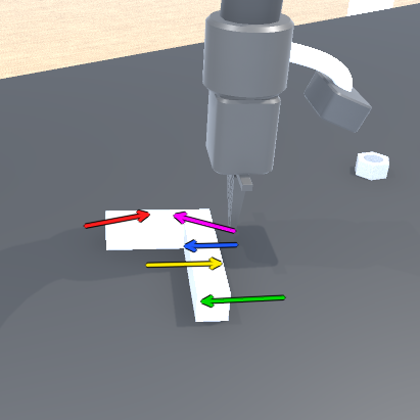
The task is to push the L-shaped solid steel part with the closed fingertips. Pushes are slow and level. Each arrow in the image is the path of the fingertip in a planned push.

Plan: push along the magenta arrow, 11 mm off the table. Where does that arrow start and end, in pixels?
From (233, 230) to (176, 215)

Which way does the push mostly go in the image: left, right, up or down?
left

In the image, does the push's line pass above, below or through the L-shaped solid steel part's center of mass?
Above it

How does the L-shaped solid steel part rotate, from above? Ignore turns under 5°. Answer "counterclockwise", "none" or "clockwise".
counterclockwise
